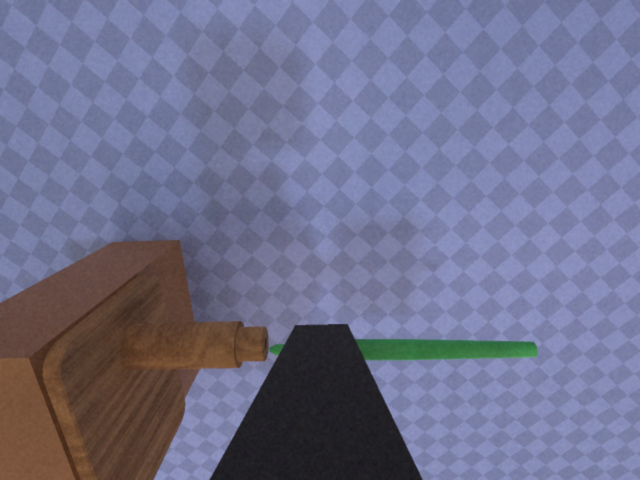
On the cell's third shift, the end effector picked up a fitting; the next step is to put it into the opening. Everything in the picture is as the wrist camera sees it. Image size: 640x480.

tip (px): (269, 349)
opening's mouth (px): (265, 343)
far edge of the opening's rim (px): (266, 343)
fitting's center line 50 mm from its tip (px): (422, 349)
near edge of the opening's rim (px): (264, 343)
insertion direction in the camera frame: [-1.00, 0.03, 0.04]
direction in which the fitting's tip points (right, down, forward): [-1.00, 0.03, 0.08]
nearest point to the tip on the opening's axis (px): (271, 343)
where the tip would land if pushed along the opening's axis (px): (264, 349)

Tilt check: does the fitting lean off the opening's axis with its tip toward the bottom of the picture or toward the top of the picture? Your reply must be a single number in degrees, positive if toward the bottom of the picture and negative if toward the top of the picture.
-1

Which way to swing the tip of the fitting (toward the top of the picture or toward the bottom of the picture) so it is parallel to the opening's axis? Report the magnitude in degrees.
down, 1 degree

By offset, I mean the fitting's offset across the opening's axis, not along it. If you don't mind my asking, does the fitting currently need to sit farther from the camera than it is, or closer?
farther

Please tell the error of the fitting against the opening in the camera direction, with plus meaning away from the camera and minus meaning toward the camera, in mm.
-2.9 mm
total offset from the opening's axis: 3.5 mm
